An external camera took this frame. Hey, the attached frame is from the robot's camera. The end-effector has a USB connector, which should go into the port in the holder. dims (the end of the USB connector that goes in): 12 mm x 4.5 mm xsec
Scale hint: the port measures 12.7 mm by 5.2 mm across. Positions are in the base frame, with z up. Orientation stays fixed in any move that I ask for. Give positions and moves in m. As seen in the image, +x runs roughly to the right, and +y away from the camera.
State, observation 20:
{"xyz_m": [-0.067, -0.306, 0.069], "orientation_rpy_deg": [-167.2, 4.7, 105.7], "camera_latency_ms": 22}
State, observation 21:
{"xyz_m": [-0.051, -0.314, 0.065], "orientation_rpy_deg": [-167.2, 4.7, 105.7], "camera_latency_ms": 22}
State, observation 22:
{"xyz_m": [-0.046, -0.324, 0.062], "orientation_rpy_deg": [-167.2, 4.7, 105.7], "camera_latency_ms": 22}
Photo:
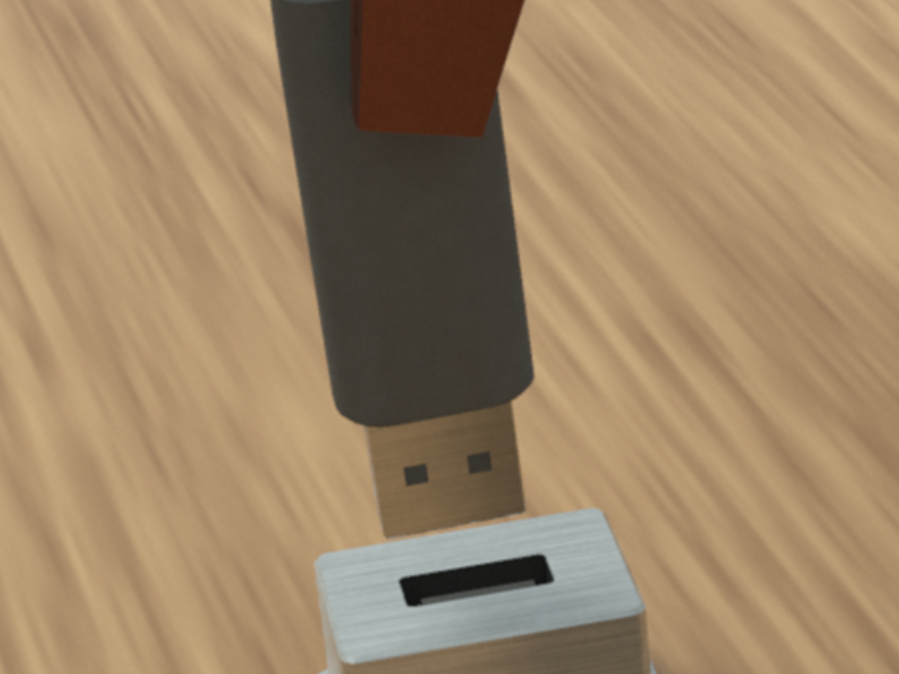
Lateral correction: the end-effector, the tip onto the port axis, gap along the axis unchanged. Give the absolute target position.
[-0.045, -0.323, 0.062]
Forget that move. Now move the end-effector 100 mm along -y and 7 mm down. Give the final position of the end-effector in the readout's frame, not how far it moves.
[-0.046, -0.424, 0.055]
